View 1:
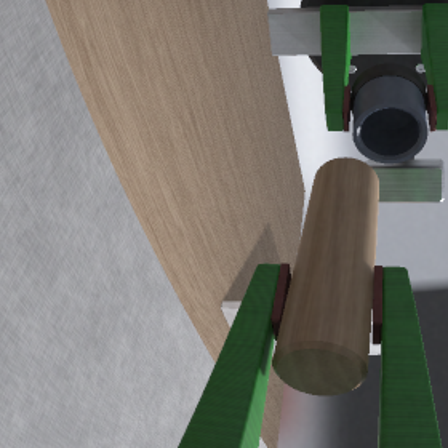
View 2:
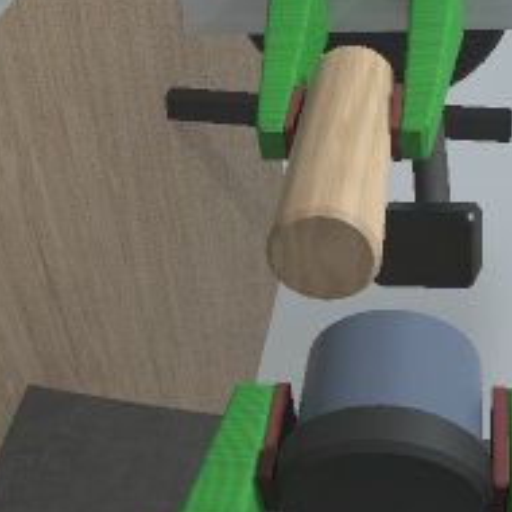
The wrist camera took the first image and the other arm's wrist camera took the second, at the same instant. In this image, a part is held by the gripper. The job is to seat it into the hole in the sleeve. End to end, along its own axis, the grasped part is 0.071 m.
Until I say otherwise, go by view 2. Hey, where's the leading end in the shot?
[322, 258]
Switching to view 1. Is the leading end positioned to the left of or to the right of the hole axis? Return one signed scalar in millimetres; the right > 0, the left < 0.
-13.7
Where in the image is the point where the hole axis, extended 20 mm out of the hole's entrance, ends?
[391, 172]
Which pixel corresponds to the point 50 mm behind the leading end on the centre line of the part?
[329, 302]
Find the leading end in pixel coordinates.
[346, 182]
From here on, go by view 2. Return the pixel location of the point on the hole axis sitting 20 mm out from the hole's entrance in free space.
[401, 278]
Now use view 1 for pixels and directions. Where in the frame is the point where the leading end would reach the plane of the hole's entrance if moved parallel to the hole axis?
[350, 134]
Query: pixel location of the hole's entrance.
[390, 134]
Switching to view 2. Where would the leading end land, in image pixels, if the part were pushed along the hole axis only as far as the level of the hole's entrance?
[302, 368]
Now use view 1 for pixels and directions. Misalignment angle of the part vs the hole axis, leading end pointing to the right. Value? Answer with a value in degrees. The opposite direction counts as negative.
2
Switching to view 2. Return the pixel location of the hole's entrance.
[394, 369]
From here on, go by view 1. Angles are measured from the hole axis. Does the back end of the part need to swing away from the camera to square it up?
Yes
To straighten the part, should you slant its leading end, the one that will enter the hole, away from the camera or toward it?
toward
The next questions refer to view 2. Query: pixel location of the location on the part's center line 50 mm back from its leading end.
[346, 123]
